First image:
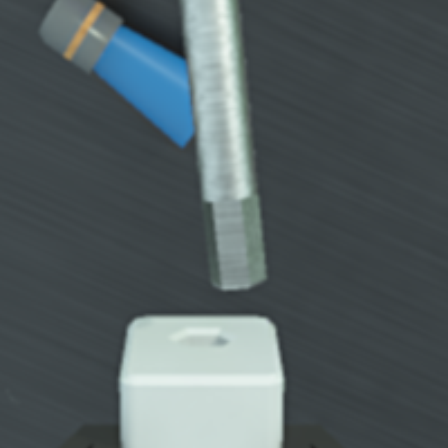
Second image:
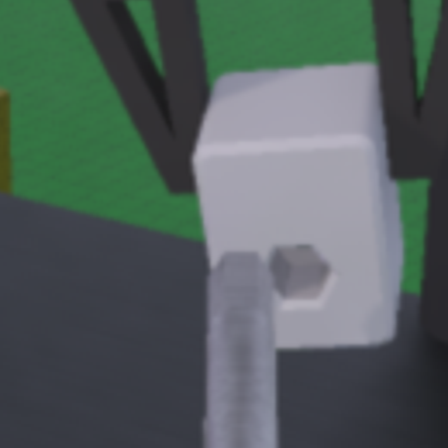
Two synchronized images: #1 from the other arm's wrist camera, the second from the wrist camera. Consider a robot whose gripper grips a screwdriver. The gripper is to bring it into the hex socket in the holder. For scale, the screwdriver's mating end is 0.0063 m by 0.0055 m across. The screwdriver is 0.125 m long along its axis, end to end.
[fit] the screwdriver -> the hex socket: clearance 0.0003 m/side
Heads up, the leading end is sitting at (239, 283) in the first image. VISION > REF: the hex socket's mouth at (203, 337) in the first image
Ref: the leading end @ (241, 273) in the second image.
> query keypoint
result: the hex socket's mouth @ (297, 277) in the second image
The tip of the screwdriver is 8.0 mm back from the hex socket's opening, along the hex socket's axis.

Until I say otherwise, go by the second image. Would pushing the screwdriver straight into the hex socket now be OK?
No. Tilt the screwdriver's rear end 7° left, pivoting on its leading end. Roll it 8° counterclockwise, as seen from its rear end. Move the screwdriver 6 mm right and 4 mm farther from the camera. Then slide it straight in.
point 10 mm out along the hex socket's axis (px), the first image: (203, 254)
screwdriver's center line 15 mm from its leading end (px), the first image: (224, 150)
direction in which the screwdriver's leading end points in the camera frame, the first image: [0.11, 0.94, 0.33]
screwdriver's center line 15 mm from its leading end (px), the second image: (241, 365)
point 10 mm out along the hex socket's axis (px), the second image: (287, 331)
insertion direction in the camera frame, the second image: [0.12, -0.65, 0.75]
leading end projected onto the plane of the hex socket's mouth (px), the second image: (250, 231)
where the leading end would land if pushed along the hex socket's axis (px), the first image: (238, 351)
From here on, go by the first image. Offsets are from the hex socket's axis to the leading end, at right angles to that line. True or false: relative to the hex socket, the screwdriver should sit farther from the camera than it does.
True
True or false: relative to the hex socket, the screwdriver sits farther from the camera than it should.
False
